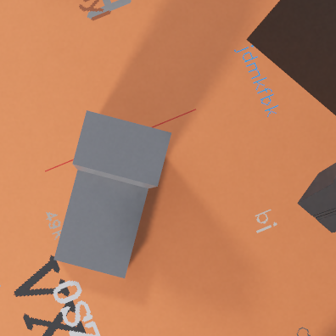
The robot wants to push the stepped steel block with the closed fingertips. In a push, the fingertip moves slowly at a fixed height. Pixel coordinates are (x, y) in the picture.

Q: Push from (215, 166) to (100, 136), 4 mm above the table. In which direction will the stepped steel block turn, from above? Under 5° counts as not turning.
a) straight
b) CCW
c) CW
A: b
